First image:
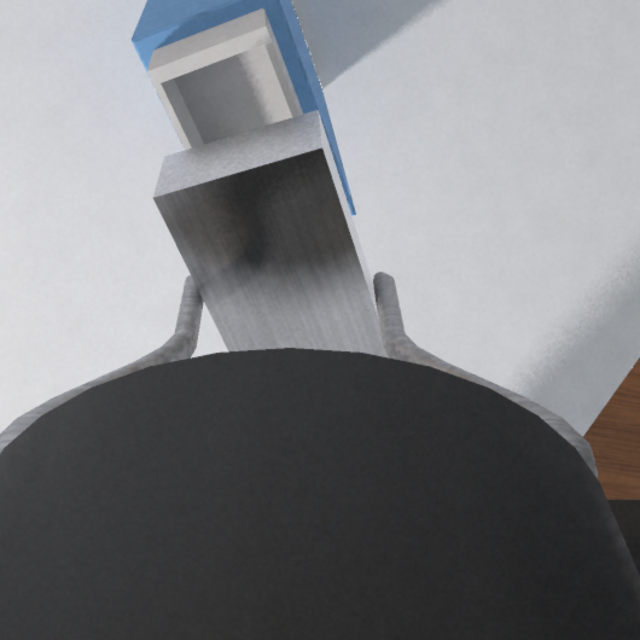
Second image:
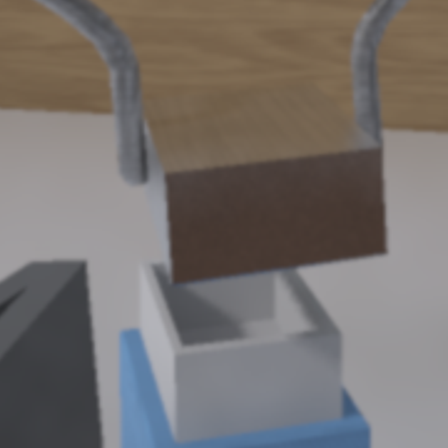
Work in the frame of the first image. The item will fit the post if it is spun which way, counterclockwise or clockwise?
counterclockwise
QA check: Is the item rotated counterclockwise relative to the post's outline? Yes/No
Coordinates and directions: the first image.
No
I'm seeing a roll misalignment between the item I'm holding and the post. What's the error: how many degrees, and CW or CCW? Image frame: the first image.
2° CW
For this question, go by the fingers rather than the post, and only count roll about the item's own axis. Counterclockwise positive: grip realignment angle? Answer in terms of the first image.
-18°
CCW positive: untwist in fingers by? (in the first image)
-18°
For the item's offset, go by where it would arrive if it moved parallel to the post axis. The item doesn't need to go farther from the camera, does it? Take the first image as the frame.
No, it doesn't.
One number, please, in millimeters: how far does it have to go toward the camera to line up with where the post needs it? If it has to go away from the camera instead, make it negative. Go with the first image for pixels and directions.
+13.2 mm
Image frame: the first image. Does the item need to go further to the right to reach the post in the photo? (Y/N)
N
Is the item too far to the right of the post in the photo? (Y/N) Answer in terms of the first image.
Y
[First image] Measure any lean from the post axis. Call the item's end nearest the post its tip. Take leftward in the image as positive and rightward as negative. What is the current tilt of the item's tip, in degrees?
-3°
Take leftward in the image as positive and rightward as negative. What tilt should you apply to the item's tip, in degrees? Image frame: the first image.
3°
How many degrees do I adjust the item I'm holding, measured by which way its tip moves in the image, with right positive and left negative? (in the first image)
-3°
